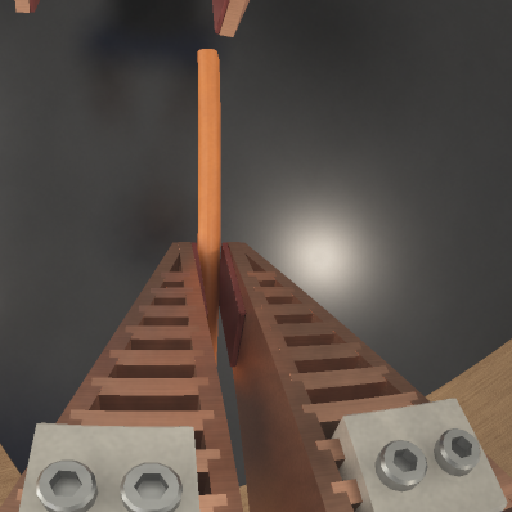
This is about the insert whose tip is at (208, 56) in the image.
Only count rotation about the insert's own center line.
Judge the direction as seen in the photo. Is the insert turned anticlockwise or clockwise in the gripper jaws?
anticlockwise
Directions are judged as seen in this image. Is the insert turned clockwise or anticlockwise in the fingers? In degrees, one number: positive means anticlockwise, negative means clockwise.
14
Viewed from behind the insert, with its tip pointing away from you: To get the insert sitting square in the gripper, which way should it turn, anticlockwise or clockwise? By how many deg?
14° clockwise
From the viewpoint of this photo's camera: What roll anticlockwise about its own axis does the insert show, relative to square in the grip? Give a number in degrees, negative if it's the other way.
14
